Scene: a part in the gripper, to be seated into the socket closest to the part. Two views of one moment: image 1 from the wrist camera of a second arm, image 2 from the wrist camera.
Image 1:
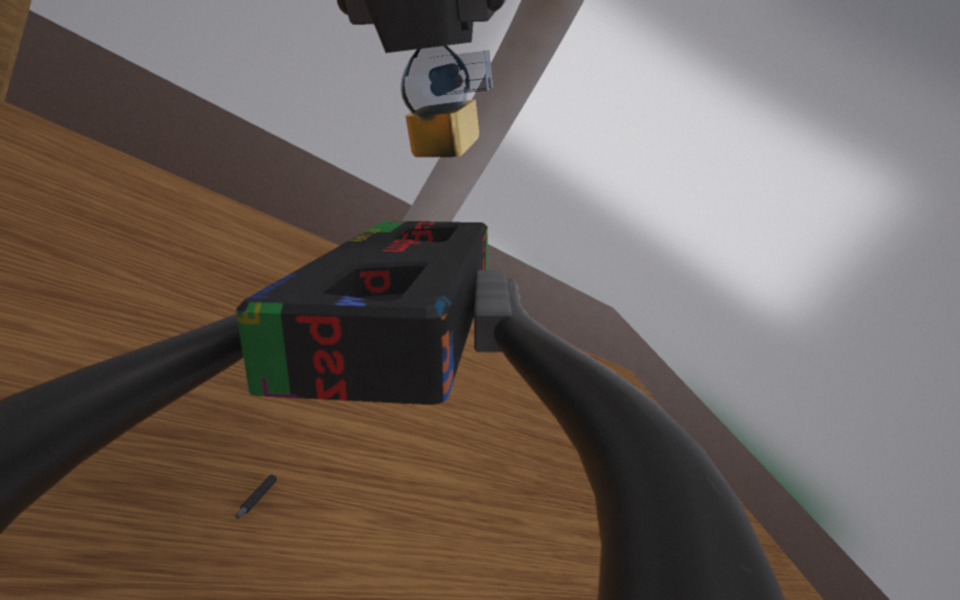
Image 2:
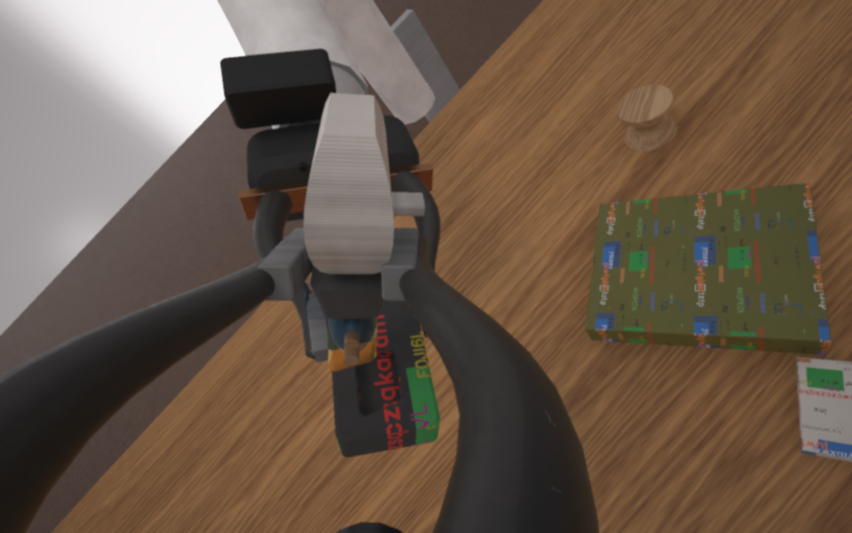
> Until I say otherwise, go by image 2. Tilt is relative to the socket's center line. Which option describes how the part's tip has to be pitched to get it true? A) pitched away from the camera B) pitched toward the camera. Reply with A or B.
A
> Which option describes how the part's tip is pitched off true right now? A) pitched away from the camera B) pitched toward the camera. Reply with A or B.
B
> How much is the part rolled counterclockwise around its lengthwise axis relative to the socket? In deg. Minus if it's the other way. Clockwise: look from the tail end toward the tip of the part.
-5
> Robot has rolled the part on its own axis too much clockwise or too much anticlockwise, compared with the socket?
clockwise
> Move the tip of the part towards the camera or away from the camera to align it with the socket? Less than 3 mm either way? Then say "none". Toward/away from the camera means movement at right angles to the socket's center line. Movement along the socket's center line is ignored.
none
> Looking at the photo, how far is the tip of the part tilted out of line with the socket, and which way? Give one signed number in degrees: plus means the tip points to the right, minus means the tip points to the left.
-6°
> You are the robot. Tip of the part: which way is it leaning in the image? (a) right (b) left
b
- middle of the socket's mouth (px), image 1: (426, 232)
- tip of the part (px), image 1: (445, 148)
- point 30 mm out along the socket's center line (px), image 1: (422, 116)
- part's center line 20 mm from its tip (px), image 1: (434, 63)
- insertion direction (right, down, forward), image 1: [0.00, 0.95, 0.30]
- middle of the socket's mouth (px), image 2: (377, 376)
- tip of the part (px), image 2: (353, 339)
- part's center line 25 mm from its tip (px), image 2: (352, 277)
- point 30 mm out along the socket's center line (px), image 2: (372, 327)
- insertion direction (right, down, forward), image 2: [-0.03, 0.66, 0.75]
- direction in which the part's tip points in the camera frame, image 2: [-0.09, 0.79, 0.61]
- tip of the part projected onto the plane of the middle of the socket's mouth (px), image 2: (359, 373)
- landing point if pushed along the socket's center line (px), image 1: (447, 233)
